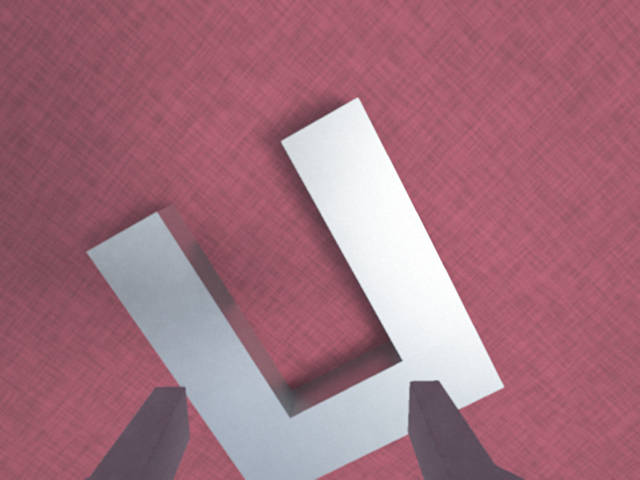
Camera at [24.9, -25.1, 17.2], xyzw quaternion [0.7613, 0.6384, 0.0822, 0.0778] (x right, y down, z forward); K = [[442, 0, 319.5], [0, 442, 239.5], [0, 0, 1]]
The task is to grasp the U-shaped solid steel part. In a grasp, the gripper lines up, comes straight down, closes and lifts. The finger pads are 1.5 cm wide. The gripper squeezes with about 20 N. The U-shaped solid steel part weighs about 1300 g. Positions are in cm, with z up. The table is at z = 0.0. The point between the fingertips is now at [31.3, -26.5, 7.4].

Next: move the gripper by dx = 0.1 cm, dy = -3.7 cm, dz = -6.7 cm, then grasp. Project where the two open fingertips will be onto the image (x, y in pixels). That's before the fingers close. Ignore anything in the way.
[140, 328] and [279, 325]

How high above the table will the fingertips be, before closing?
0.7 cm

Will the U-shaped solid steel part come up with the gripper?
No.
